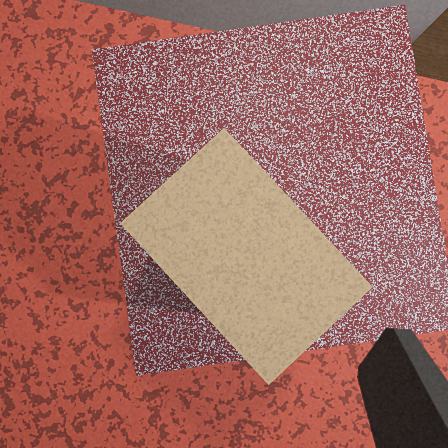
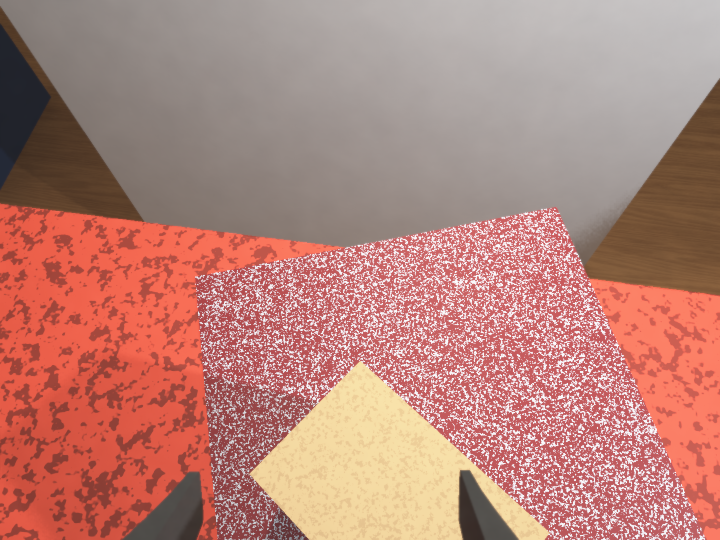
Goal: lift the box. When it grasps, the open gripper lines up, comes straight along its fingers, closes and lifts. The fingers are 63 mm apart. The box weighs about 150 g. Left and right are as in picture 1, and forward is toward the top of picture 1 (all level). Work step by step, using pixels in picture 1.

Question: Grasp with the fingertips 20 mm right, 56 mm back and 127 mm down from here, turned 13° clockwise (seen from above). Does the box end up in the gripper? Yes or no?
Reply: Open fingertips: [188, 339] and [293, 371]
Their height above the table: 59 mm
Way in: clear.
Between the pads: nothing. They close 3 mm short of it.
Answer: No
